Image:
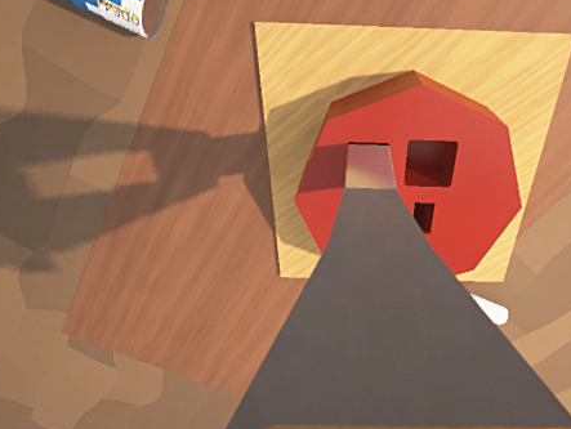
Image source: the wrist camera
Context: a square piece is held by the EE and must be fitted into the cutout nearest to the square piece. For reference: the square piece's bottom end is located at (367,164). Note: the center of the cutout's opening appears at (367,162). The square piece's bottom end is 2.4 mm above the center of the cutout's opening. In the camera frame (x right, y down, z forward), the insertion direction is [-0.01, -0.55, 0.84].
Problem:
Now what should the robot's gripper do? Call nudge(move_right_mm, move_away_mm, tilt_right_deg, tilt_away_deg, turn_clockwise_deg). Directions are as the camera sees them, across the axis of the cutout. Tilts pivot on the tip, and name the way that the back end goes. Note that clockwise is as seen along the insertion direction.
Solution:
nudge(0.0, 0.0, 0, 0, 0)
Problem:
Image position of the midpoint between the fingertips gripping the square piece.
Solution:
(368,225)
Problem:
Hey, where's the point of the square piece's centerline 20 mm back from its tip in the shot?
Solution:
(368,183)
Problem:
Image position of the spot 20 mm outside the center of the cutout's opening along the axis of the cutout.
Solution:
(368,180)
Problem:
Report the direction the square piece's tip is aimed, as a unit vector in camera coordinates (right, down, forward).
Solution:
[-0.01, -0.55, 0.83]
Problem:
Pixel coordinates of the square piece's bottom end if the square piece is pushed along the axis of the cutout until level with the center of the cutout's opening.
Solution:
(367,162)
